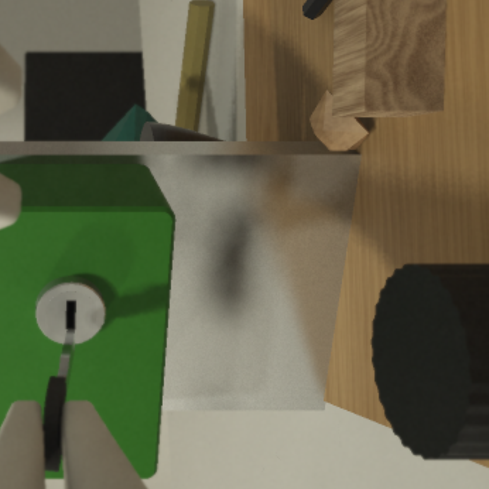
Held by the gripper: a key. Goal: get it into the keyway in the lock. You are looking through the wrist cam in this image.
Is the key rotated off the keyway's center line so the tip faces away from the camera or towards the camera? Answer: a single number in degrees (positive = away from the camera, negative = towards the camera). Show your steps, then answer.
Tip at (71,333)
50 mm back along its center line: (50,445)
If it were straight, that would be at (87,450)
The difference has a component of 7.4 px towards the camera
At about 4.09 px/mm, that's 7.4 / 4.09 = 1.8 mm
Its rear end leans asin(1.8 / 50) = 2° that way, so its tip points away from the camera
=> 2
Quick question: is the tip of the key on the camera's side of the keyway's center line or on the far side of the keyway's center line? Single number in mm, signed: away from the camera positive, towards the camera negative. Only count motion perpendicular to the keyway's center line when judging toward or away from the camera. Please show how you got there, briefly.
Tip at (71,333), keyway at (70,314)
Gap along the axis ≈ 6.5 mm
Pushed straight in, it lands at (70,321)
Its miss has a component of 6.8 px away from the camera
Scale that way ≈ 3.27 px/mm
Offset = 6.8 / 3.27 = 2.1 mm
=> 2.1
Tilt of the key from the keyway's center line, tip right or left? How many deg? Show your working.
Tip at (71,333)
50 mm back along its center line: (50,445)
If it were straight, that would be at (87,450)
The difference has a component of 36.0 px left
At about 4.87 px/mm, that's 36.0 / 4.87 = 7.4 mm
Its rear end leans asin(7.4 / 50) = 9° that way, so its tip points right
=> Right, 9°
